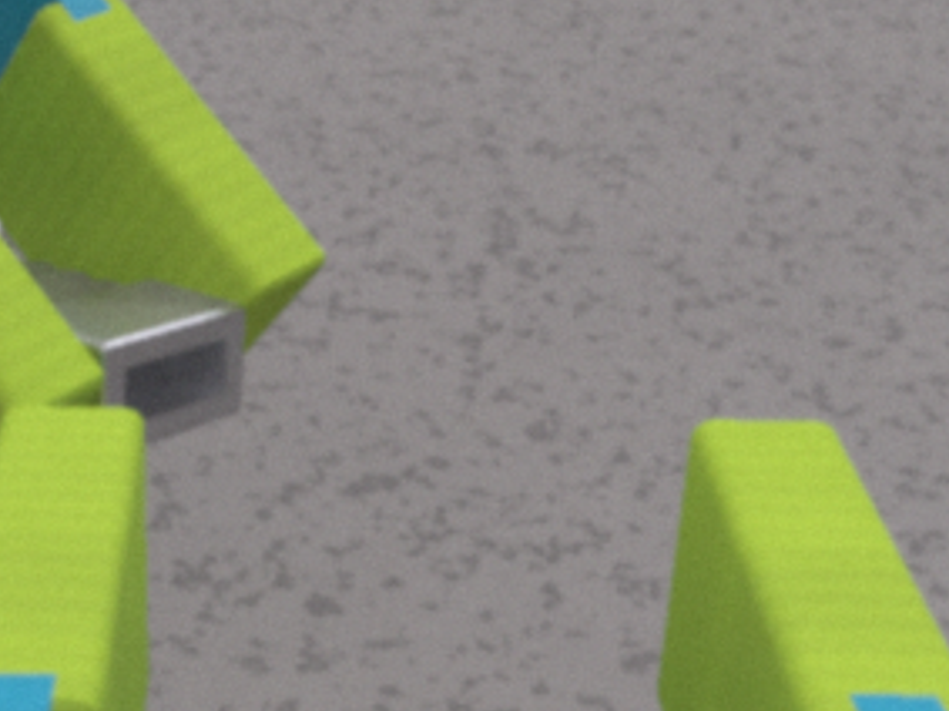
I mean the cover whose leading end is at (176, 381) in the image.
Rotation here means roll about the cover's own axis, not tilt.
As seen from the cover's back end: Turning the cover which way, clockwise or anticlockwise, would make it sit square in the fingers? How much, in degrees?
clockwise, 10 deg
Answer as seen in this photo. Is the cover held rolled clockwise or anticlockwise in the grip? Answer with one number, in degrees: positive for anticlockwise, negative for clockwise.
-10
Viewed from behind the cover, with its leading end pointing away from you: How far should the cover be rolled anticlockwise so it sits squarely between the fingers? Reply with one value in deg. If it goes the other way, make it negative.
-10
